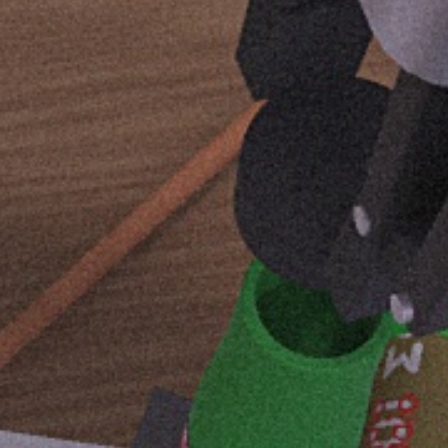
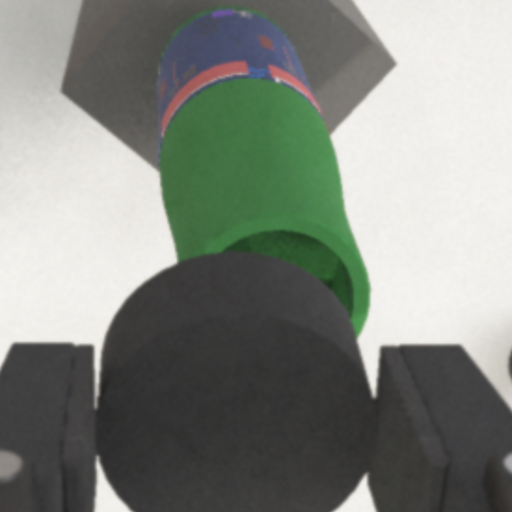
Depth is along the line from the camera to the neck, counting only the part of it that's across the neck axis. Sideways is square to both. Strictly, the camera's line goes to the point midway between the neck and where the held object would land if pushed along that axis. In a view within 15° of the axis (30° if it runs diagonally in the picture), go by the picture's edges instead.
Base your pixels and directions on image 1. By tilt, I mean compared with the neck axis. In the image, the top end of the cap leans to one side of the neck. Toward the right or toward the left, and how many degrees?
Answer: Toward the left, 3°
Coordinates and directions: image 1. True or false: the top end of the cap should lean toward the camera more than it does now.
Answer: False
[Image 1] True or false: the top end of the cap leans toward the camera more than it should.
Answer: True
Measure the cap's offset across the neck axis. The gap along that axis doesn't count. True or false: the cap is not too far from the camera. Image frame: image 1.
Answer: False
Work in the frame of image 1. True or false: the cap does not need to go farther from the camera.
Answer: True
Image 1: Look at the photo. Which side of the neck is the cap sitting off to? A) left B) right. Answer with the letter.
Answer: A
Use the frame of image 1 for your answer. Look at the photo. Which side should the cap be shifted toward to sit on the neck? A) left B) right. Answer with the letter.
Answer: B
